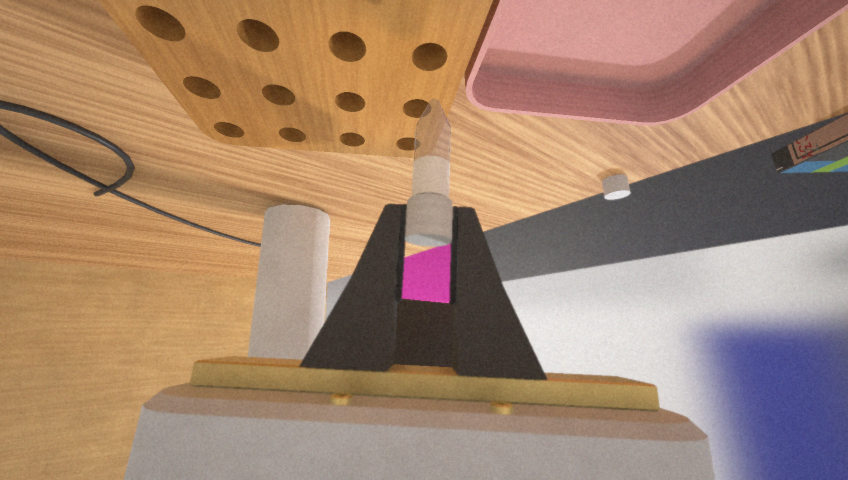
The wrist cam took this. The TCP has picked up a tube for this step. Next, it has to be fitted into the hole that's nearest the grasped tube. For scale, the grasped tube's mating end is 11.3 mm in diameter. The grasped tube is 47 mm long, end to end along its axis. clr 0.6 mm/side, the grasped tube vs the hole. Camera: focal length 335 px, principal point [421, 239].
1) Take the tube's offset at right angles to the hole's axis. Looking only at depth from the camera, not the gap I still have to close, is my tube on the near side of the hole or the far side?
It's on the near side.

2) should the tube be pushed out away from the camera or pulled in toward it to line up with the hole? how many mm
pushed out away from the camera, 2.5 mm

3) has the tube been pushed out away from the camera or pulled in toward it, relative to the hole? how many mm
pulled in toward the camera, 2.5 mm

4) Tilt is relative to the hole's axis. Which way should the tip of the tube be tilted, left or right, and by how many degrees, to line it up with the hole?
Left, 4 degrees

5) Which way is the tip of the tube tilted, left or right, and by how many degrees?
Right, 4 degrees

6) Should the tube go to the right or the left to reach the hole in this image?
The left

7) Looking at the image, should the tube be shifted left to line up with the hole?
Yes
